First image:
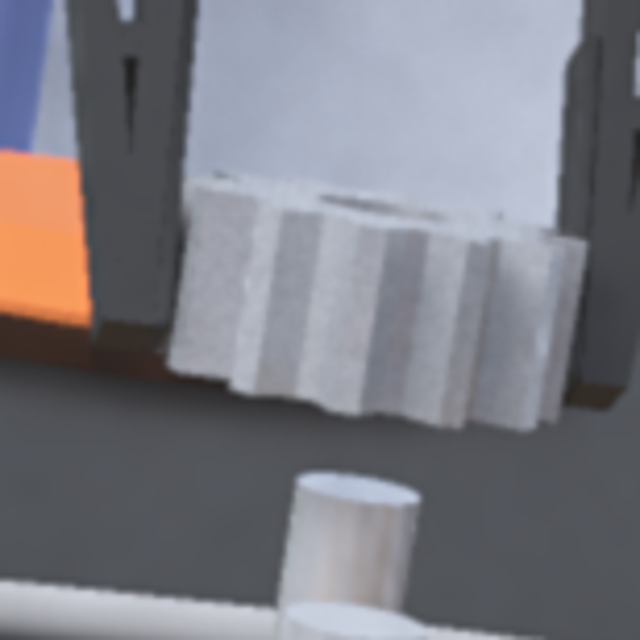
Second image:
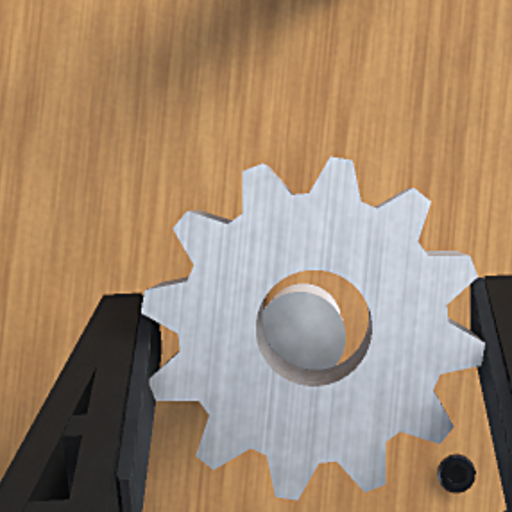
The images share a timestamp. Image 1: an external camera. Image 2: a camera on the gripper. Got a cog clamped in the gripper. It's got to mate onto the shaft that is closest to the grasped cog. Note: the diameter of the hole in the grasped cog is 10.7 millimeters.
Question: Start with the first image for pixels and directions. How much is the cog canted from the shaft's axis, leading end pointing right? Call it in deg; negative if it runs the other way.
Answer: 0

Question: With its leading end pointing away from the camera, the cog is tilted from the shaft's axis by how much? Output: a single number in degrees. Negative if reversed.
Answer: -2

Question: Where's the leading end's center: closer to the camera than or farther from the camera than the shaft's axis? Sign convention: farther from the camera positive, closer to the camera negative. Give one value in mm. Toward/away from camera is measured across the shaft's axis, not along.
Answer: -2.8
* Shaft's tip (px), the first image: (358, 488)
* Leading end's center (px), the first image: (357, 385)
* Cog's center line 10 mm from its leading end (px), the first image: (378, 260)
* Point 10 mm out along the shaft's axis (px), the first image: (378, 365)
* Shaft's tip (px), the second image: (299, 337)
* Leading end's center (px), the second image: (315, 316)
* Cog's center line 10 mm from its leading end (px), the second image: (314, 324)
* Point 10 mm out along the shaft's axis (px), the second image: (298, 343)
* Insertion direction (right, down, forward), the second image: [-0.07, 0.04, 1.00]
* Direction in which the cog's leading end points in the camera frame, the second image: [-0.06, 0.02, 1.00]
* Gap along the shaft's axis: 8.6 mm
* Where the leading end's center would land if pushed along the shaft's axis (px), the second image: (315, 312)
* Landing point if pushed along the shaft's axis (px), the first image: (340, 492)

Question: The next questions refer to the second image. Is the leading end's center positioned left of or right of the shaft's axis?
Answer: Right

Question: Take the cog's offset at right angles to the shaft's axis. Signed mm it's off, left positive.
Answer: -1.7 mm
